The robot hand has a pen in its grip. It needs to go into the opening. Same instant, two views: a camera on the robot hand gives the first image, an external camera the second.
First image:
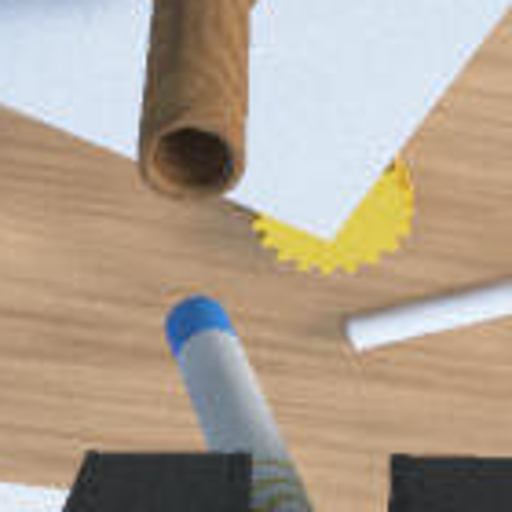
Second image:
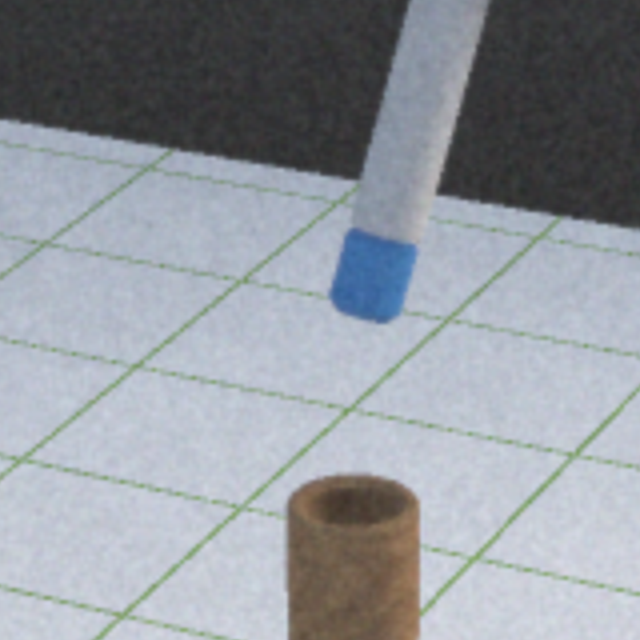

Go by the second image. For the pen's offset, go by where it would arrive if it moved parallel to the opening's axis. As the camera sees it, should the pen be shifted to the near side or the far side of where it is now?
the far side
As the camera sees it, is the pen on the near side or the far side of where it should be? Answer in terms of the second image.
the near side
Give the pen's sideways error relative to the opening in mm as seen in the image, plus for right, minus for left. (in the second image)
+1 mm
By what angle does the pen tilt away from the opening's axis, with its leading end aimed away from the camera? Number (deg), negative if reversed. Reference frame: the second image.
-14
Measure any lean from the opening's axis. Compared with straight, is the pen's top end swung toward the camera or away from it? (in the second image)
The top end is swung away from the camera.
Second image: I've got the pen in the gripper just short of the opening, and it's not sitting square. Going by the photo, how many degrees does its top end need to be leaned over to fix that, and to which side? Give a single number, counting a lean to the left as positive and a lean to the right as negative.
15°
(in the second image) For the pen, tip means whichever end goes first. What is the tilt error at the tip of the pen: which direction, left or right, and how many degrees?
Left, 15°
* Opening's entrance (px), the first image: (191, 162)
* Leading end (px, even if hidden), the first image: (194, 320)
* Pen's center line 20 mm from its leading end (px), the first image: (232, 414)
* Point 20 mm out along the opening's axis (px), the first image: (183, 274)
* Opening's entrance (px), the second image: (353, 501)
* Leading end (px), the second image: (361, 315)
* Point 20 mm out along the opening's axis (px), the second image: (353, 322)
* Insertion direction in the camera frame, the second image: [0.04, 0.90, 0.43]
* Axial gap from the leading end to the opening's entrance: 23 mm
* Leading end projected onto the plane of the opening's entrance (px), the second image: (361, 522)
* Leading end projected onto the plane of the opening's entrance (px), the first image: (202, 191)
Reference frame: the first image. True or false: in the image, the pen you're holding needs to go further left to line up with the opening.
True
